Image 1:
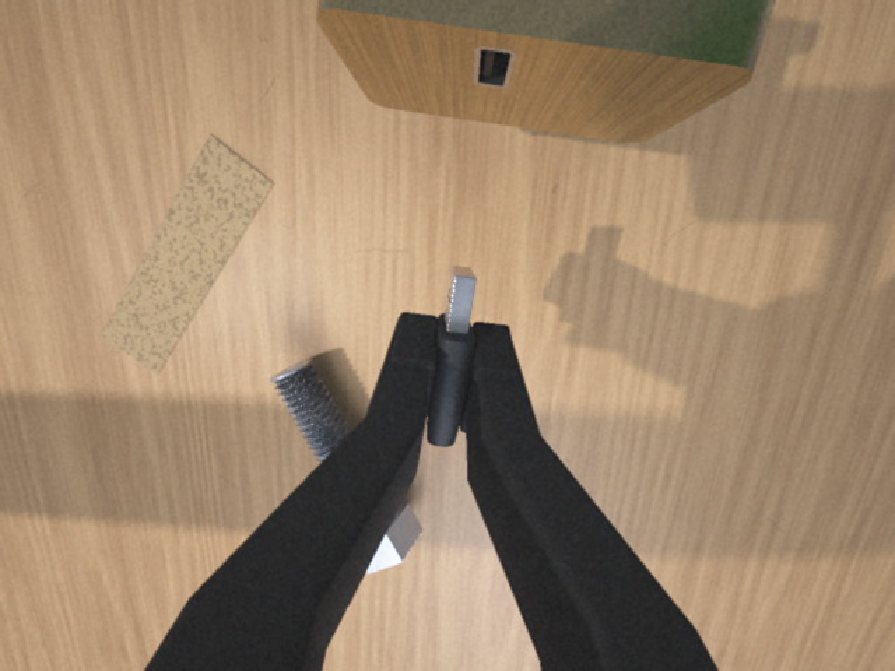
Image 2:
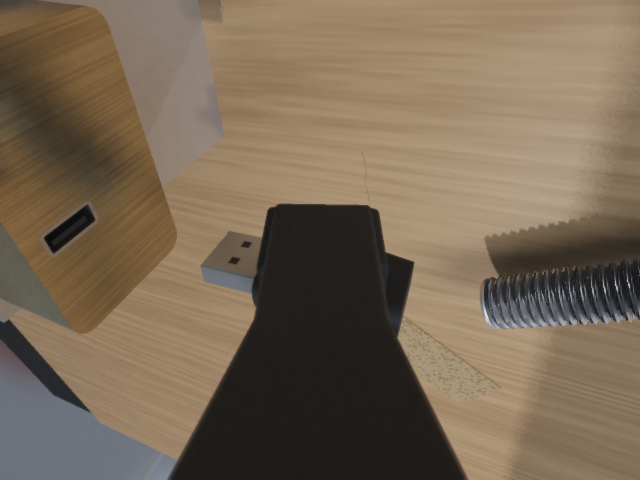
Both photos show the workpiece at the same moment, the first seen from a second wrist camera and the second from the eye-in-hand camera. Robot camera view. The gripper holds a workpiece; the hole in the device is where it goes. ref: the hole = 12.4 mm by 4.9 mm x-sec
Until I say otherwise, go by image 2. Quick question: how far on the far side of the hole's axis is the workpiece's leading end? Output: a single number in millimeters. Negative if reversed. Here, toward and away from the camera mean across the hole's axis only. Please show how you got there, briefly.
Image 2: leading end at (216, 255), hole at (70, 228)
Image 1: leading end at (463, 271), hole at (493, 69)
Let g be the gap along the axis, d the offset away from image 2's camera, and s the offset downward in image 2
s ≈ -4.2 mm
In image 2 it looks 26.1 mm out along the axis: 0.68 g + 0.73 d + 0.02 s = 26.1
In image 1 it looks 0.2 mm across the axis (right is positive): -0.81 d - 0.59 s = 0.2
Solving: g = 35.5 mm, d = 2.8 mm
Answer: 2.8

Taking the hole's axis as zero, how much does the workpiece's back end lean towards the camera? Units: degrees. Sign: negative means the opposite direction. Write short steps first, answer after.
If it were straight, the workpiece would be seen about 59° from end-on
It's seen about 63° from end-on
Its back end leans 63 - 59 = 4° further from the camera, so its leading end points nearer to the camera
Answer: -4

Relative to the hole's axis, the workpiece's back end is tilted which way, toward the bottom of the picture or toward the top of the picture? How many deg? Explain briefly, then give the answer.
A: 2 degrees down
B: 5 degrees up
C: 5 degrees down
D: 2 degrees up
Leading end at (216, 255)
30 mm back along its center line: (359, 287)
If it were straight, that would be at (354, 299)
The difference has a component of 13.5 px toward the top of the picture
At about 5.43 px/mm, that's 13.5 / 5.43 = 2.5 mm
Its back end leans asin(2.5 / 30) = 5° that way, so its leading end points toward the bottom of the picture
Answer: B

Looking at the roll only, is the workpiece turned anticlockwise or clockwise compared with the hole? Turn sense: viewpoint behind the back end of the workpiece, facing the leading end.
Clockwise

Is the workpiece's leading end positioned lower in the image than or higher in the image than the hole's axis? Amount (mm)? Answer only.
Higher, 4.2 mm

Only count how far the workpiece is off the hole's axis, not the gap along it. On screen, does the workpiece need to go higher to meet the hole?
No

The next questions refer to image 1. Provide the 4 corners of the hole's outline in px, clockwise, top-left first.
(480, 48), (511, 52), (503, 86), (477, 82)

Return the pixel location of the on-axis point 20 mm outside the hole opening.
(474, 190)

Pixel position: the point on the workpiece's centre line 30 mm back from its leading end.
(445, 394)

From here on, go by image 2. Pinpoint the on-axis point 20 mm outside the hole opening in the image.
(141, 252)

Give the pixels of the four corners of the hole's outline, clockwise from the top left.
(42, 237), (87, 203), (95, 220), (53, 254)

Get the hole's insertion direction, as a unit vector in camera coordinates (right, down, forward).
[-0.91, -0.26, 0.32]

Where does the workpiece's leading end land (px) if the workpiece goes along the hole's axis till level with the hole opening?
(87, 214)

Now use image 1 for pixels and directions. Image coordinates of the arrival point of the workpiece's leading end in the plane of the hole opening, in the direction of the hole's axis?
(492, 81)

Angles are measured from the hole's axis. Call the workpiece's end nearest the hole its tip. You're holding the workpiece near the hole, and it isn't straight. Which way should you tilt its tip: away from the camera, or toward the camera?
away

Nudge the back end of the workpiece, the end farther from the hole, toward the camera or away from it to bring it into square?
Toward the camera
